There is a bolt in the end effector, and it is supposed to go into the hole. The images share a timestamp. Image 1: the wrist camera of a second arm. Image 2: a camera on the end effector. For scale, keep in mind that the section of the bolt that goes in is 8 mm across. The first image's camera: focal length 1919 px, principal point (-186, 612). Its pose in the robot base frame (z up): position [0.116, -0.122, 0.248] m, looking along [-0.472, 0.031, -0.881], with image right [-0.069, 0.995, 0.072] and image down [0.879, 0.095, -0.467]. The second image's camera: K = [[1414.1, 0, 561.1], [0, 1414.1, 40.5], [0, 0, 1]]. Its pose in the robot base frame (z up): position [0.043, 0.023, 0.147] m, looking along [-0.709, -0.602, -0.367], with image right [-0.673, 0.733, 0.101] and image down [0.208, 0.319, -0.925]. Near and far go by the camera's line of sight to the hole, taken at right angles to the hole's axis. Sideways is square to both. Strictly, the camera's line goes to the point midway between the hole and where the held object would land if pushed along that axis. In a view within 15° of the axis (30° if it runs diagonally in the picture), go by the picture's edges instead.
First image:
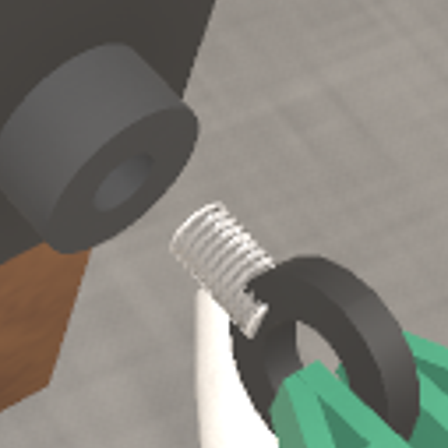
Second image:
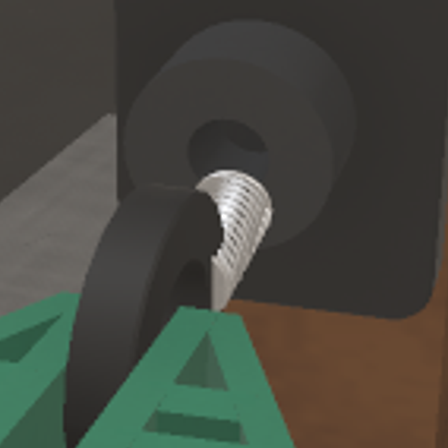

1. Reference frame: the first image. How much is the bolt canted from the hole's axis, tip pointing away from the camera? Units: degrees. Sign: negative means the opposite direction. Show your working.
If it were straight, the bolt would be seen about 68° from end-on
It's seen about 68° from end-on
Its rear end leans 68 - 68 = 0°
Final answer: 0
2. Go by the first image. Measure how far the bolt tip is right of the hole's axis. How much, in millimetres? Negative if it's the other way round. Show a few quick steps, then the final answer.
Tip at (195, 227), hole at (123, 182)
Gap along the axis ≈ 9.3 mm
Pushed straight in, it lands at (145, 172)
Its miss has a component of 23.1 px right
Scale that way ≈ 9.04 px/mm
Offset = 23.1 / 9.04 = 2.6 mm
Final answer: 2.6
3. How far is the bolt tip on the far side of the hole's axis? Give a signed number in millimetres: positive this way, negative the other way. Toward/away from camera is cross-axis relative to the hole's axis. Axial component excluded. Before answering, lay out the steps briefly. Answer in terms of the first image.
The first image: tip at (195, 227), hole at (123, 182)
The second image: tip at (233, 205), hole at (228, 157)
Let g be the gap along the axis, d the offset away from the first image's camera, and s the offset to the right in the first image
s ≈ 2.6 mm
In the first image it looks 9.3 mm out along the axis: 0.91 g + 0.41 d = 9.3
In the second image it looks 3.0 mm across the axis (right is positive): 0.91 d + 0.42 s = 3.0
Solving: g = 9.3 mm, d = 2.1 mm
Final answer: 2.1
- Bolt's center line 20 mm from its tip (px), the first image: (309, 352)
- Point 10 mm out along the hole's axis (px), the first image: (177, 242)
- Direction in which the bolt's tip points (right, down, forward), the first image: [-0.56, -0.76, 0.34]
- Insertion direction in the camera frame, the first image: [-0.56, -0.75, 0.35]
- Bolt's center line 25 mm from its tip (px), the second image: (140, 356)
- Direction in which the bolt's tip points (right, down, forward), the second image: [0.08, -0.37, 0.92]
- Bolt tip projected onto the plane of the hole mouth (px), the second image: (260, 162)
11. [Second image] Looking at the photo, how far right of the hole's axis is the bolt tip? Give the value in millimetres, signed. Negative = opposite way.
3.0
